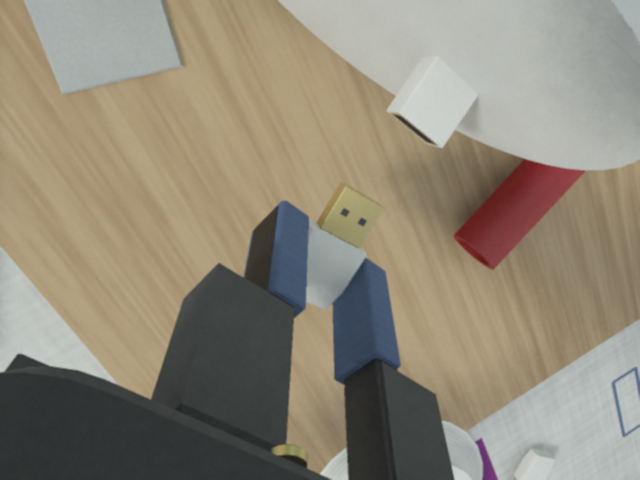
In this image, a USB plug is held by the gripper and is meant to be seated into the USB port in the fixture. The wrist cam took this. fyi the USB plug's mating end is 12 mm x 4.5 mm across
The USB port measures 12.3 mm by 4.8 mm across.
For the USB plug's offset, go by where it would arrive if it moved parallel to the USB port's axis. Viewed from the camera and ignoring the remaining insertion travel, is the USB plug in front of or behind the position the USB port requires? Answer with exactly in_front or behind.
in_front

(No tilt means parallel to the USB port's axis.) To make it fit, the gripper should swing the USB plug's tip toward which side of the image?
Right

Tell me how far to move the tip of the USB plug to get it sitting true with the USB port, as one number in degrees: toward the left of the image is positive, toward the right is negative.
-2°

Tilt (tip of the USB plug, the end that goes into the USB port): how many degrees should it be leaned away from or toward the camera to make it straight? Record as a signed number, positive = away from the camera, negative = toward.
5°

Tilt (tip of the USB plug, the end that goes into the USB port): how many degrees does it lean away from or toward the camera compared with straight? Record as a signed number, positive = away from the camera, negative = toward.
-5°

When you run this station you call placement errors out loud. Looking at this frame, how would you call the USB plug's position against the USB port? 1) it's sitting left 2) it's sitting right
1
